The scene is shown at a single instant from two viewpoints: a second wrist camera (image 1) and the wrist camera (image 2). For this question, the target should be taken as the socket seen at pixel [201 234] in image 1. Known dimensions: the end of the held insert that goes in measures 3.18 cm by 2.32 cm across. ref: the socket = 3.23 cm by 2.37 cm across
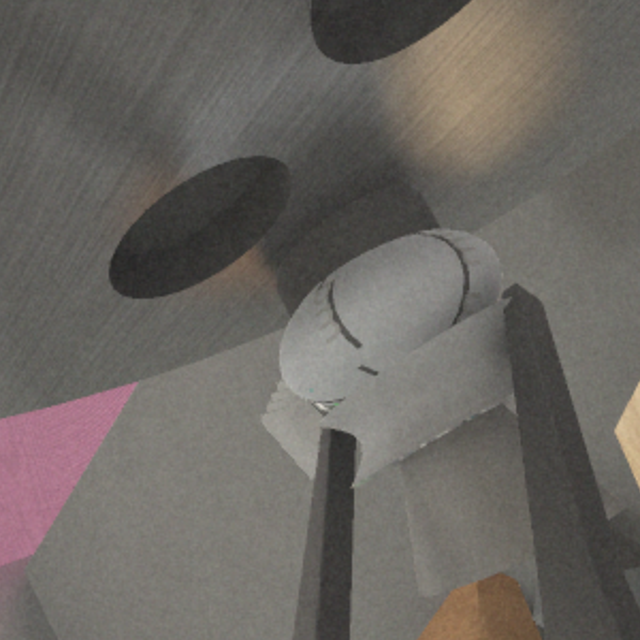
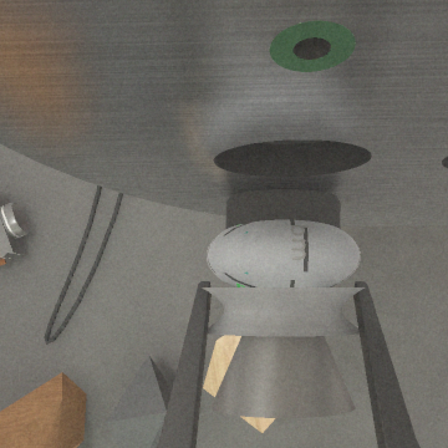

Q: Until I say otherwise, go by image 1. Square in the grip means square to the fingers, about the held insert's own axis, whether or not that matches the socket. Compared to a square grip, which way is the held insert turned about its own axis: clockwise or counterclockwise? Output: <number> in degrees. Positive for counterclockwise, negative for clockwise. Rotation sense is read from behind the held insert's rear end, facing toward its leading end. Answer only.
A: 0
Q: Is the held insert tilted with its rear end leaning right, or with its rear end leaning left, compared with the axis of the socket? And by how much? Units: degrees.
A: Left, 1 degree
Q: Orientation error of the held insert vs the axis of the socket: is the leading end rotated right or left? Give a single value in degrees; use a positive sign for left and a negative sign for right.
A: -1
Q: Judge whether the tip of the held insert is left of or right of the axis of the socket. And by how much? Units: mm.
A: Right, 18.5 mm
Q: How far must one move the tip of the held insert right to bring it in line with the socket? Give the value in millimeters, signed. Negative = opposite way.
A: -18.5
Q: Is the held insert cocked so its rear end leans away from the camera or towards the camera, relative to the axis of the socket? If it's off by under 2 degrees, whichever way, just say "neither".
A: neither
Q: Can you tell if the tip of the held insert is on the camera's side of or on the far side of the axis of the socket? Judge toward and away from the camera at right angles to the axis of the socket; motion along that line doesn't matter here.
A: Far side
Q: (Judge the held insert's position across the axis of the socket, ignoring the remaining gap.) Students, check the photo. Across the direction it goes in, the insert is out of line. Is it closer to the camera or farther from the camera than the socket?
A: Farther
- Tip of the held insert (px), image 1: [344, 239]
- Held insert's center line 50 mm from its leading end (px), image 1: [488, 507]
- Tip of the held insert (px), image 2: [282, 198]
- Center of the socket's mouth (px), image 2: [292, 160]
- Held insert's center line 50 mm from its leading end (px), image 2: [282, 378]
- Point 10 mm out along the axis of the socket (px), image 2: [293, 209]
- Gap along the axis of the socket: 1.2 mm
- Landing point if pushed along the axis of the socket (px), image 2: [282, 194]
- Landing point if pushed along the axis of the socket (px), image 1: [340, 234]
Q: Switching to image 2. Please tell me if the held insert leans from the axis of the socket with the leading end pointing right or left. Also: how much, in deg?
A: Right, 1 degree
